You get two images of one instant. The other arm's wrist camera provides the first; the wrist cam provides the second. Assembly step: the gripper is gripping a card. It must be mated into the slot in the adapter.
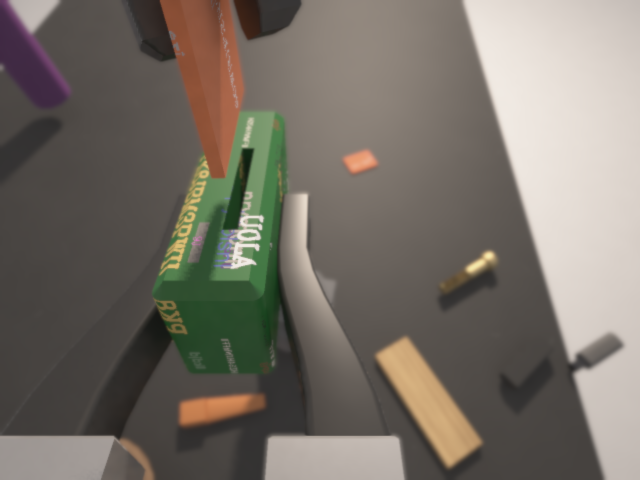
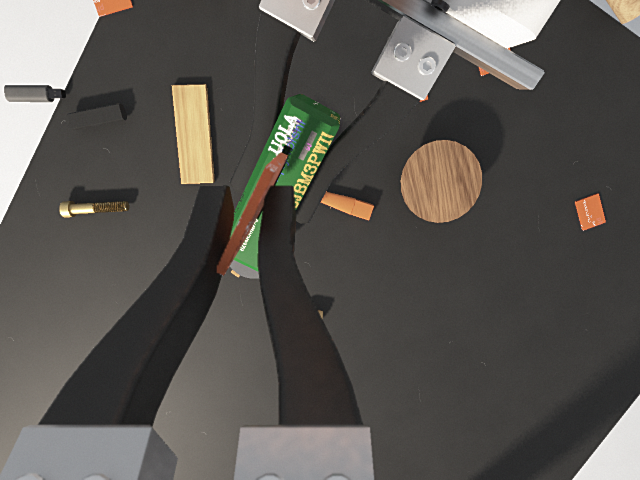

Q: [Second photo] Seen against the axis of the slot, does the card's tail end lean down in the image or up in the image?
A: up
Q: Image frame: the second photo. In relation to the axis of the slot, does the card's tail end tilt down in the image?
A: no
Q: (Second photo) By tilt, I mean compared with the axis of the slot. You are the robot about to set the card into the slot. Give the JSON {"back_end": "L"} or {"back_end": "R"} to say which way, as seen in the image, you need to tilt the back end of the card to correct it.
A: {"back_end": "L"}
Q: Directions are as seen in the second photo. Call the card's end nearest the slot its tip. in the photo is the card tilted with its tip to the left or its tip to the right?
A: left
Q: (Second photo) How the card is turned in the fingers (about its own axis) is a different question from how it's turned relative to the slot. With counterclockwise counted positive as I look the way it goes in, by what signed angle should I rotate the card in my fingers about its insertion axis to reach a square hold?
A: 28°
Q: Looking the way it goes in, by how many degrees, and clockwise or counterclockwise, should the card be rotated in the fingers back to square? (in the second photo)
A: It should be rotated 28° counterclockwise back to square.
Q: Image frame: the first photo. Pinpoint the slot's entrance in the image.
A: (240, 184)
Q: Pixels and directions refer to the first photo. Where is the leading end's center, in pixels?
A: (229, 129)
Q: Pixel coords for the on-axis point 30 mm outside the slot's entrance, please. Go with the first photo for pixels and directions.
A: (211, 10)
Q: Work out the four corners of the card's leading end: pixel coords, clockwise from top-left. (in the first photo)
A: (233, 90), (244, 90), (225, 179), (211, 179)
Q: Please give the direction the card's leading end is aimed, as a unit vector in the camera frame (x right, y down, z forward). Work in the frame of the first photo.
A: [0.01, 0.65, 0.76]
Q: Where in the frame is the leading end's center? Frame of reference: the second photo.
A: (264, 193)
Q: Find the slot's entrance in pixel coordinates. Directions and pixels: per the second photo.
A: (271, 183)
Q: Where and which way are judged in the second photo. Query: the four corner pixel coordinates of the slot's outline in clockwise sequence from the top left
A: (285, 144), (293, 148), (258, 219), (250, 215)
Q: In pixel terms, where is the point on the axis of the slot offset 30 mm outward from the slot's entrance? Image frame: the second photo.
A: (248, 214)
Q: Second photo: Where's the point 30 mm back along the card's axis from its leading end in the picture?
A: (245, 220)
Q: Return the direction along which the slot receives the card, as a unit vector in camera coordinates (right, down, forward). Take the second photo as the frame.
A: [0.06, -0.34, 0.94]
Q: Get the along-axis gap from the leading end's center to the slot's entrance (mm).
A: 11.6 mm
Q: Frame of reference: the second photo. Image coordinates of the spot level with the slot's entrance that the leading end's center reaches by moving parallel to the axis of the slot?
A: (272, 183)
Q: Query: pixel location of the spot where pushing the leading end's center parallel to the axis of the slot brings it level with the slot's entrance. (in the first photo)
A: (239, 184)
